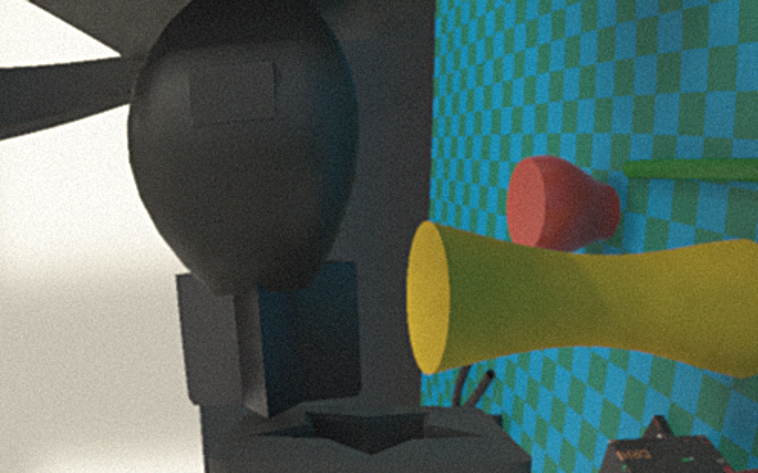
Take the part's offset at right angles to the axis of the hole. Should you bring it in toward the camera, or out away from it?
In toward the camera

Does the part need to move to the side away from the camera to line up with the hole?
No

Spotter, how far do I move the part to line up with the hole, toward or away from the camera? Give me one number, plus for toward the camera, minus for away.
+6.2 mm

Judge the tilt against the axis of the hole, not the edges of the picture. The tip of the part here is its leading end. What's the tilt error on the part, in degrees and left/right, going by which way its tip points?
3° right

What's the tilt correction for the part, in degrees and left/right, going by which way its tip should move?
3° left

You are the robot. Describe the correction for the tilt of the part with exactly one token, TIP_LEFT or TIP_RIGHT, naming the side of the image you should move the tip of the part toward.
TIP_LEFT

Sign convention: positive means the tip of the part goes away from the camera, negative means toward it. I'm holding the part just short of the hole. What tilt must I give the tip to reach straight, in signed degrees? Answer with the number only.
-8

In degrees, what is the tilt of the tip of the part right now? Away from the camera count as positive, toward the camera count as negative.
+8°

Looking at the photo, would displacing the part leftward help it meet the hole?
No

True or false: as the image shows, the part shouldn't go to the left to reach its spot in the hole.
True

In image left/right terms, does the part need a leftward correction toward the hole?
No
